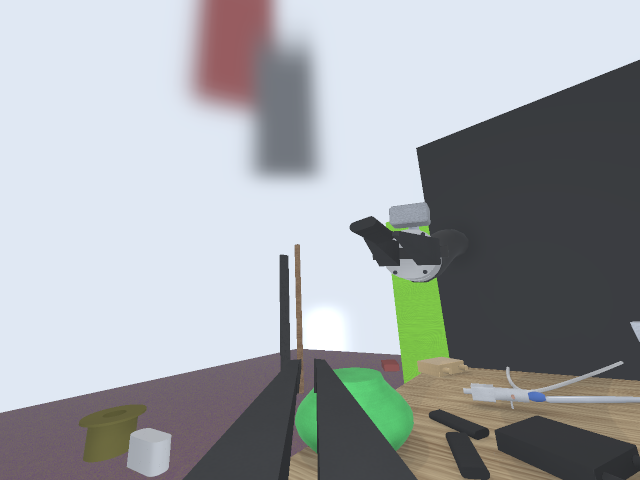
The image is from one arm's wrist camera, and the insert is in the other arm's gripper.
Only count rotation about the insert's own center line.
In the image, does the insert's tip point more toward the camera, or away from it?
Toward
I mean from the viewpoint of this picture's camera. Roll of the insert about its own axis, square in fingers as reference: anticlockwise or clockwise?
Anticlockwise
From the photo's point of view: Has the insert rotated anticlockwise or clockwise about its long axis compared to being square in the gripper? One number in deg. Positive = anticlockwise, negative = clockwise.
14
